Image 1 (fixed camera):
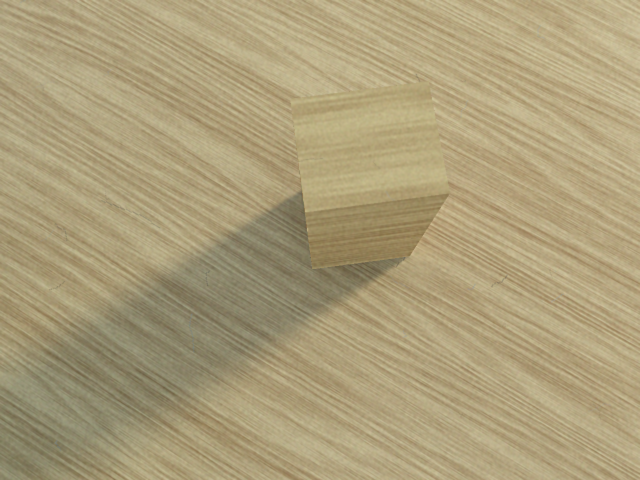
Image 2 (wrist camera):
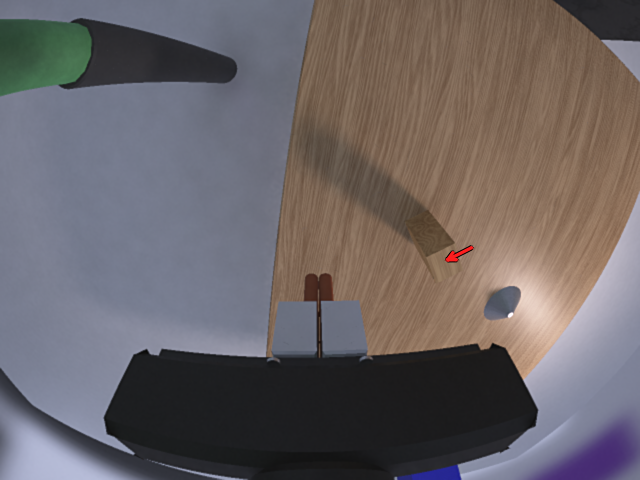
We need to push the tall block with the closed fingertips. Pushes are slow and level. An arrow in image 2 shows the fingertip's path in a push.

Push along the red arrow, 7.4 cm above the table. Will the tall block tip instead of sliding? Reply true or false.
true
